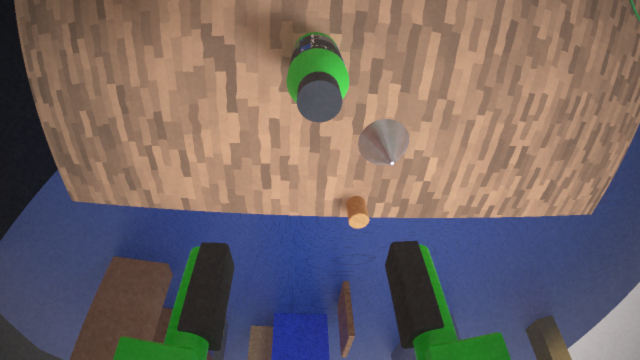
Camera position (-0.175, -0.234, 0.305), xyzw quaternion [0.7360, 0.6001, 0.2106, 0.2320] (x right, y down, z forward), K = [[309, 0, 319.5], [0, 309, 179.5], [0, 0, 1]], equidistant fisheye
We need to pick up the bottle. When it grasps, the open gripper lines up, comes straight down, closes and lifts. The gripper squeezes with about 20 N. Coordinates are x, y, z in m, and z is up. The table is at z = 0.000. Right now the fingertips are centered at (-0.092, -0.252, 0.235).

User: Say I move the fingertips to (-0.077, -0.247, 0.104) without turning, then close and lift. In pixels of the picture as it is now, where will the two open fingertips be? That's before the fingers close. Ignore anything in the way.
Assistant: (281, 124) and (358, 124)

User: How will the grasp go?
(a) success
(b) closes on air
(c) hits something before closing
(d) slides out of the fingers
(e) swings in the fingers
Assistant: b

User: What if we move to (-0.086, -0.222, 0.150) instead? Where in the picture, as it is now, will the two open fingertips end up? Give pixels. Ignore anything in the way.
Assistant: (313, 138) and (408, 139)

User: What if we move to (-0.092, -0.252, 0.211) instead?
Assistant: (242, 211) and (376, 210)

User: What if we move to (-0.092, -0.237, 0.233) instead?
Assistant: (270, 246) and (424, 242)

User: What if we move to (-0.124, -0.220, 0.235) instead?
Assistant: (295, 166) and (480, 166)

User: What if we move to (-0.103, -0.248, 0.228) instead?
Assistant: (234, 219) and (393, 217)

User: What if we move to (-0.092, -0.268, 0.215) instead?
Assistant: (205, 222) and (338, 223)

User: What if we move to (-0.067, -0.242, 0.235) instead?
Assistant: (277, 290) and (412, 285)
